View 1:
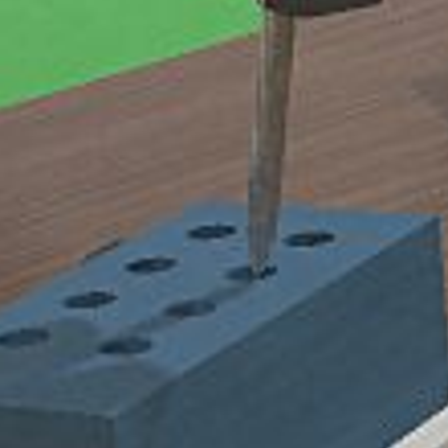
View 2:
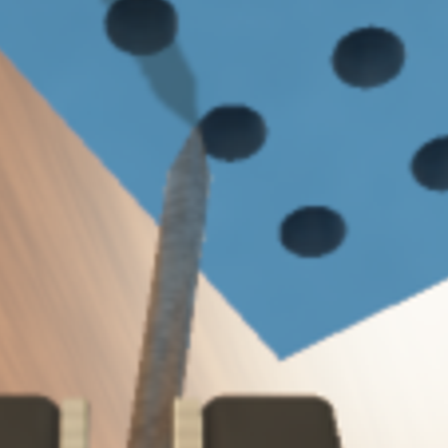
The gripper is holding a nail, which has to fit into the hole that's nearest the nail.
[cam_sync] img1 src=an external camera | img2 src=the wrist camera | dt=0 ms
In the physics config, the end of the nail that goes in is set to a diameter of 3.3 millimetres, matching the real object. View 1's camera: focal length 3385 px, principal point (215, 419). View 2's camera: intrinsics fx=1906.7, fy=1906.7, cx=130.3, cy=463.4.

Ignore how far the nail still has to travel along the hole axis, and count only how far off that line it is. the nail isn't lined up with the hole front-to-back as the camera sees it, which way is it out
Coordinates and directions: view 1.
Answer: forward, toward the camera
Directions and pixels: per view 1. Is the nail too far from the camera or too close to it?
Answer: Too close to the camera, by 2.8 mm.
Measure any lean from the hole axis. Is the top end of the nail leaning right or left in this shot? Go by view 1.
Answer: Right.
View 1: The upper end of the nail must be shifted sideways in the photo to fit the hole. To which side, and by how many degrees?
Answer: Left, 10°
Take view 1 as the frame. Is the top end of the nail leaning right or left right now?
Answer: Right
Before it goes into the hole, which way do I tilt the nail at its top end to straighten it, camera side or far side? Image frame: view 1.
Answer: Far side
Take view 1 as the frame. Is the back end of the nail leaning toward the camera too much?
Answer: Yes
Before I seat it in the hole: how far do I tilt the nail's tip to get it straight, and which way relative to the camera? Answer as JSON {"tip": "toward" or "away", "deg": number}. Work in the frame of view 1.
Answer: {"tip": "toward", "deg": 3}
